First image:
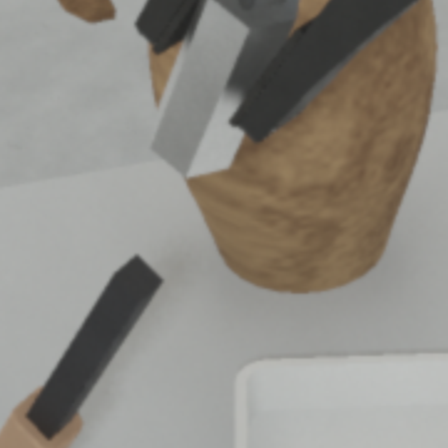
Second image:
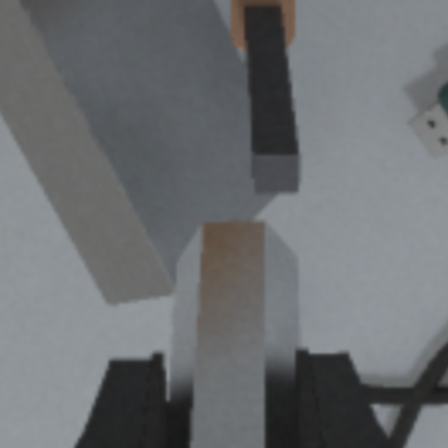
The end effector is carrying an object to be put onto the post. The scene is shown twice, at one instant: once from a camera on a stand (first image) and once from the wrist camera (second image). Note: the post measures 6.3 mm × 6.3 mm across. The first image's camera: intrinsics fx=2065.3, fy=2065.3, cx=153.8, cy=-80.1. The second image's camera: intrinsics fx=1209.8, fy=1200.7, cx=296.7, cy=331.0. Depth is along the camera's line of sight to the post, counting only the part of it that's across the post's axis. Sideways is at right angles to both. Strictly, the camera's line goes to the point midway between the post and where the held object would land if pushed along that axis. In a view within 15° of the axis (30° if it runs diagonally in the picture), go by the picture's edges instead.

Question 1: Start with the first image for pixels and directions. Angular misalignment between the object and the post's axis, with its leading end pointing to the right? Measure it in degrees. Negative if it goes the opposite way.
+4.7
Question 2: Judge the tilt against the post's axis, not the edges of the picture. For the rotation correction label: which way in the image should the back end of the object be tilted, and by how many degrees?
Right, 4.7°
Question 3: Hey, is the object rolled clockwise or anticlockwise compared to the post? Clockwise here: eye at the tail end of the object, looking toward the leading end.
Clockwise
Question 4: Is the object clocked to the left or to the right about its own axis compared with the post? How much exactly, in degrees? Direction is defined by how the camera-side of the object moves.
Left, 26.9 deg
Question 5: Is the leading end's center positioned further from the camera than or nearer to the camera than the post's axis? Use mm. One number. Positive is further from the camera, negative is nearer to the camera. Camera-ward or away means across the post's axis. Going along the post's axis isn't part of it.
+7.0
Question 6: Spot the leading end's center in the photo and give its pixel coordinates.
(192, 139)
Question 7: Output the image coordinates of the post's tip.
(138, 277)
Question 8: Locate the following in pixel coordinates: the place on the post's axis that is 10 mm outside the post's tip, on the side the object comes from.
(158, 245)
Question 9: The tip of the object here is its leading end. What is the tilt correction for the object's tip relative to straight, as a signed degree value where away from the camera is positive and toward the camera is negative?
-8.5°
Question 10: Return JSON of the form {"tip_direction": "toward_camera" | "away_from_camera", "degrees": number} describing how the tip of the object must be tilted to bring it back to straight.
{"tip_direction": "toward_camera", "degrees": 8.5}
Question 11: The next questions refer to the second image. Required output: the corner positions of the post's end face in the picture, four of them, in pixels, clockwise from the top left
(254, 154), (300, 154), (299, 192), (254, 193)
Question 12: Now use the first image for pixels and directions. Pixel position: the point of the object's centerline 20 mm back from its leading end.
(220, 72)
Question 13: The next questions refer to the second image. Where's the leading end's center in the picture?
(237, 257)
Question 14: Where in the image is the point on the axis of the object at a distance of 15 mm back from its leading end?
(235, 352)
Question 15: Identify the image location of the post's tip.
(277, 174)
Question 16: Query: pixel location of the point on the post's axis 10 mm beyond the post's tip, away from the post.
(280, 213)
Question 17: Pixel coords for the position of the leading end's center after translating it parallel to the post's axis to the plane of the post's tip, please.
(233, 139)
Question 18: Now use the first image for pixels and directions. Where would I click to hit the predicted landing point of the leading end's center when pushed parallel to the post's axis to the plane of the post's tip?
(134, 233)
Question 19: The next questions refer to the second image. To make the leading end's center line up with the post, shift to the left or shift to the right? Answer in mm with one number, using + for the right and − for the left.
+5.7
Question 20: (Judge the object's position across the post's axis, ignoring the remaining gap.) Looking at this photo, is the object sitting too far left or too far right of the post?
It's sitting too far left.
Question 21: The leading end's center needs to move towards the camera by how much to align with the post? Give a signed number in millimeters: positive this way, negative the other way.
-5.9
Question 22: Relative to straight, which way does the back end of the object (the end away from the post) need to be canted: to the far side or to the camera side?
Camera side
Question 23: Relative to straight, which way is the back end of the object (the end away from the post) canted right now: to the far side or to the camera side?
Far side
